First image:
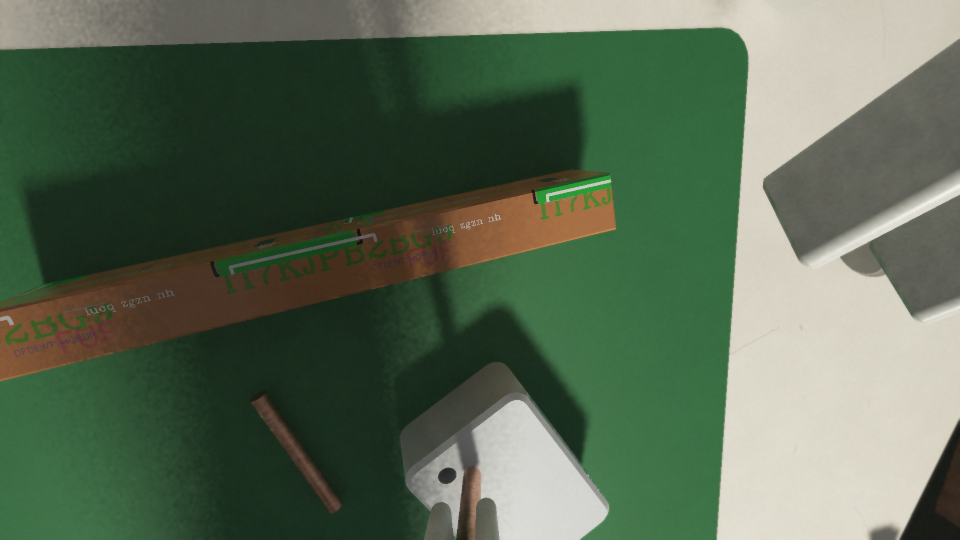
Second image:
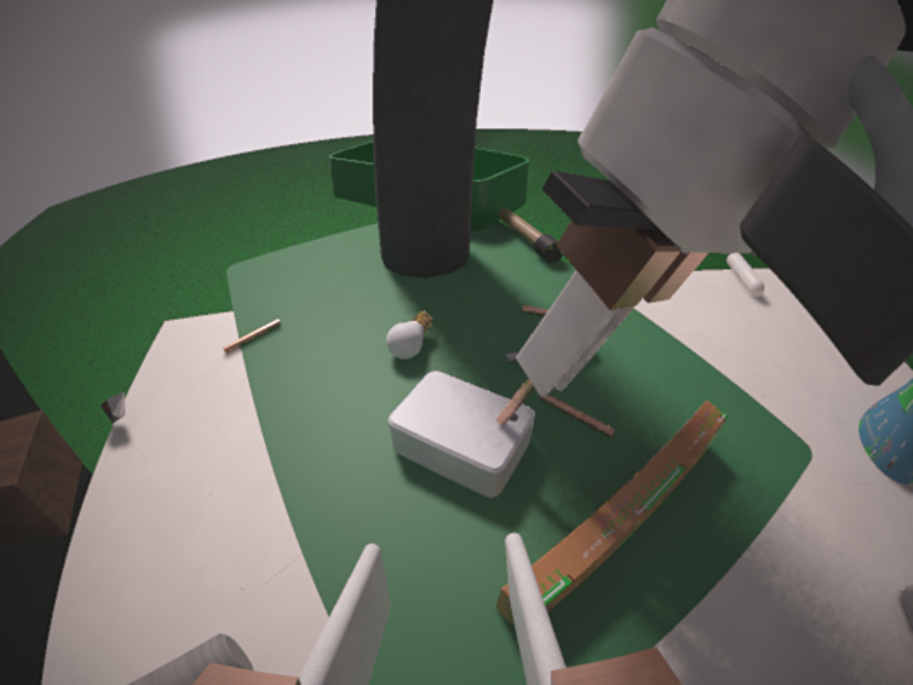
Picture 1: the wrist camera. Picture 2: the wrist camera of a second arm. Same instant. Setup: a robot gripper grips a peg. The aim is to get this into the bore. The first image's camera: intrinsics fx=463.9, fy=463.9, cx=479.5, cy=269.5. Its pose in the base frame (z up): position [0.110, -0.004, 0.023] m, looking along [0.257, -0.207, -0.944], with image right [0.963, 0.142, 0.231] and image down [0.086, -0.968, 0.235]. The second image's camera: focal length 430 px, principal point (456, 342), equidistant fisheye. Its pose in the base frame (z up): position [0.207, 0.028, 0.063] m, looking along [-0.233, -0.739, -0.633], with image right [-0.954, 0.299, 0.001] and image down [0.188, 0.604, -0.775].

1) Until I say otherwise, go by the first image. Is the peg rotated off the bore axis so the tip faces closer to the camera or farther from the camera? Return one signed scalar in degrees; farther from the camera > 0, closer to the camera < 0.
19
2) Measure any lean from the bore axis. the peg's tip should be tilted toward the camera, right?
yes
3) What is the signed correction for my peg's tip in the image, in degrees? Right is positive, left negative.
-9°
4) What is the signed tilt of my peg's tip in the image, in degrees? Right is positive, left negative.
9°
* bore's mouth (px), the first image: (447, 475)
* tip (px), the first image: (472, 475)
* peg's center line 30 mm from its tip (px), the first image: (468, 528)
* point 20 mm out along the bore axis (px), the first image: (460, 527)
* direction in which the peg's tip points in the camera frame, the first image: [0.01, 0.04, 1.00]
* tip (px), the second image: (501, 420)
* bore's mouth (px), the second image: (513, 417)
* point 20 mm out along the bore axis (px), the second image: (517, 388)
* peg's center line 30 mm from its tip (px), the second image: (530, 384)
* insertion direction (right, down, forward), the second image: [0.00, 0.77, 0.63]
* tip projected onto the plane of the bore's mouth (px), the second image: (501, 423)
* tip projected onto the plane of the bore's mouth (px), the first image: (470, 470)
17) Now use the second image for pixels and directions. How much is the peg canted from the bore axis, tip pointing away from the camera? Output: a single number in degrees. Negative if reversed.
5
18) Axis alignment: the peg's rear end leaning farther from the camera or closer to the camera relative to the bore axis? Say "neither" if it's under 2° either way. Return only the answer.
closer
